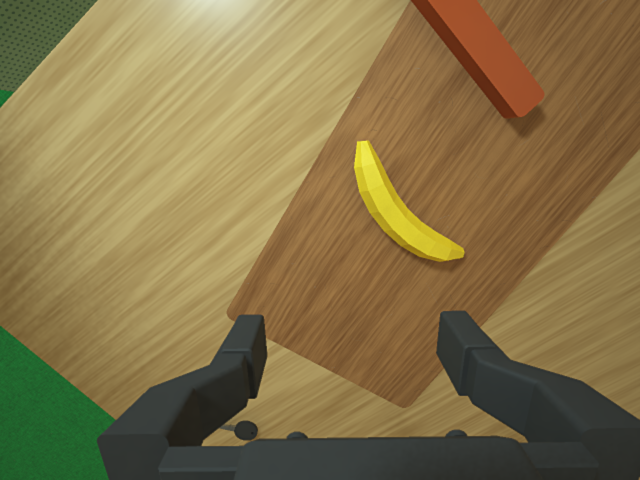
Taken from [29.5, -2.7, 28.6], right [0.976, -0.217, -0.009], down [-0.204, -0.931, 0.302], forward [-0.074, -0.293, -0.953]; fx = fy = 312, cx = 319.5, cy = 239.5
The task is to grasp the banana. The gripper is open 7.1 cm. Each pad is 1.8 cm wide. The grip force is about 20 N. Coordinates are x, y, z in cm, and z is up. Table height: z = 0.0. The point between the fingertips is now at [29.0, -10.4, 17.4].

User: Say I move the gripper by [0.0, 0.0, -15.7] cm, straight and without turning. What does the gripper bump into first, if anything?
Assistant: The banana

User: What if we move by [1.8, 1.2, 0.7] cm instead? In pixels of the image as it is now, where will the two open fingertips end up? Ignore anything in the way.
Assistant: [300, 313] and [489, 310]

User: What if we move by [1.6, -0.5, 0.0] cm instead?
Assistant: [306, 339] and [477, 336]

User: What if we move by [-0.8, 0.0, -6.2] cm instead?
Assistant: [270, 278] and [388, 275]

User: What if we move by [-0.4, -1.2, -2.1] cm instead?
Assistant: [272, 331] and [417, 328]

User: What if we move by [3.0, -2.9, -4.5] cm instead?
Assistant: [343, 322] and [467, 320]

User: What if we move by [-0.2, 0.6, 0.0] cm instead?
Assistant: [257, 324] and [431, 321]

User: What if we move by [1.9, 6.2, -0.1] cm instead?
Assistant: [270, 177] and [470, 172]

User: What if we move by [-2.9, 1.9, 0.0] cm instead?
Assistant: [184, 309] and [360, 306]
